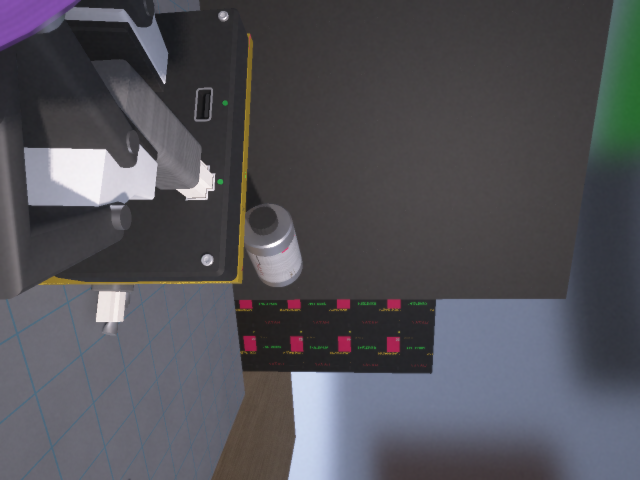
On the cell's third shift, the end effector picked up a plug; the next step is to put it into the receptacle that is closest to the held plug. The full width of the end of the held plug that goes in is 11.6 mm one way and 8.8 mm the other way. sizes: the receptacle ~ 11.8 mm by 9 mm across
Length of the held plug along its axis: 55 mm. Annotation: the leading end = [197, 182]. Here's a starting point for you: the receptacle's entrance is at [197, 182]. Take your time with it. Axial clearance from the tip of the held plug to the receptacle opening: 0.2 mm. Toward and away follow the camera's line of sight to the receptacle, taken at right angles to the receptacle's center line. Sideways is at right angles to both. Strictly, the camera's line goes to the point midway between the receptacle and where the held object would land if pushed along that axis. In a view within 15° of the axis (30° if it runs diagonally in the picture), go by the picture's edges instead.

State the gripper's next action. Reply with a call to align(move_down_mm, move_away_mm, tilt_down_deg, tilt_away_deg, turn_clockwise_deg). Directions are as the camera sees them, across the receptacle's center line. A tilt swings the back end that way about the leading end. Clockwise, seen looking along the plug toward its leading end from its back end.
align(0.0, 0.0, 0, 0, 0)
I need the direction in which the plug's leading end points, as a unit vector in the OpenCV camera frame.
[0.09, 0.21, 0.97]
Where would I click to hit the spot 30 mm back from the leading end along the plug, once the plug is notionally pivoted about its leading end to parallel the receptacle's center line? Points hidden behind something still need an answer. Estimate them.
[155, 144]
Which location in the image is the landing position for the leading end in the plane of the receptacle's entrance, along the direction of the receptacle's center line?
[198, 182]
